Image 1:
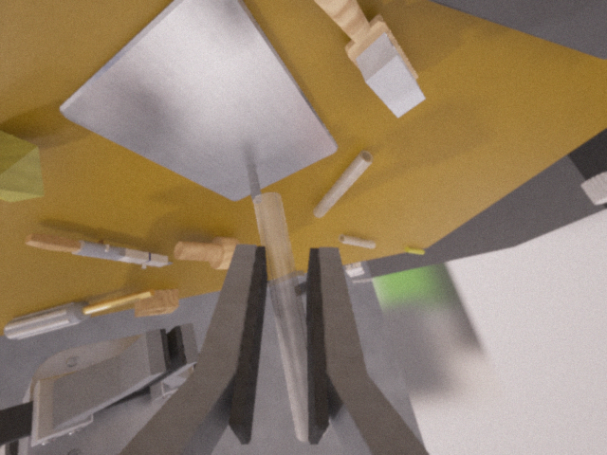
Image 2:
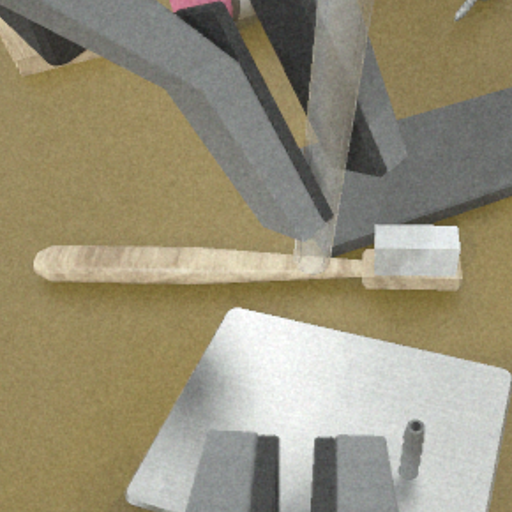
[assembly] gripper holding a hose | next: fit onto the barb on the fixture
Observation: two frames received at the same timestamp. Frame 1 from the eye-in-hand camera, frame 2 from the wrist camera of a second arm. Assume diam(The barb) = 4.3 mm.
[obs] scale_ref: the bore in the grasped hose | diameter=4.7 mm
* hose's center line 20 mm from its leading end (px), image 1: [281, 274]
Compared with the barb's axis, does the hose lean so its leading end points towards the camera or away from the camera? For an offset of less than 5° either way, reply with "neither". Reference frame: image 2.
away
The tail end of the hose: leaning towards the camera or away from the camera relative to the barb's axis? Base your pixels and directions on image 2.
towards
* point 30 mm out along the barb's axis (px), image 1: [270, 275]
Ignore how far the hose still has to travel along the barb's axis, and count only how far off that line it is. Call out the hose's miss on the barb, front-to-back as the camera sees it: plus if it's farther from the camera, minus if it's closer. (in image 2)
+25.7 mm
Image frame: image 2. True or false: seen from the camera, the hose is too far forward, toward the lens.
False
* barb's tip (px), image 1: [257, 201]
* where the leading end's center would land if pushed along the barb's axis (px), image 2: [314, 323]
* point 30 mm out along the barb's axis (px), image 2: [433, 317]
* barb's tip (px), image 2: [415, 426]
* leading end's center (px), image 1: [266, 197]
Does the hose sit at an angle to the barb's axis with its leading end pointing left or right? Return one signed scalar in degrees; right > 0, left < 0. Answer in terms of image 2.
-8
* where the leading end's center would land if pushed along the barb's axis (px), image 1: [256, 143]
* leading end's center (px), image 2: [311, 261]
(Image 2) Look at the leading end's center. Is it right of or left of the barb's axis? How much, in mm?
21.3 mm left
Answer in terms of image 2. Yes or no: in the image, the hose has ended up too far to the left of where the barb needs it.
Yes
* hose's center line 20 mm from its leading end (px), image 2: [321, 182]
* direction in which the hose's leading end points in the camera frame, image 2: [-0.12, 0.49, 0.86]
